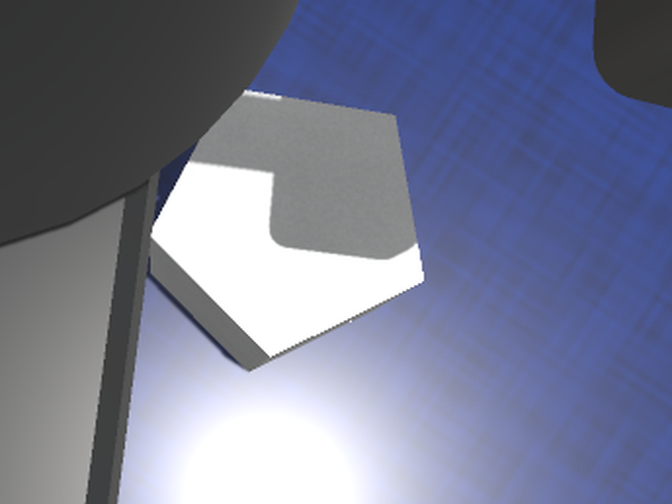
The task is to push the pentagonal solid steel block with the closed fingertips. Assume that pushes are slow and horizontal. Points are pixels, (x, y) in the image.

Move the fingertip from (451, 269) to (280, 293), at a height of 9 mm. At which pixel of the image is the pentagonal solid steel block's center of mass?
(279, 237)

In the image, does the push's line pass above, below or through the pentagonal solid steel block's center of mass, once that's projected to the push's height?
Below it

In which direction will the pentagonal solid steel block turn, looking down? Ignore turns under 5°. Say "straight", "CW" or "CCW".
CW
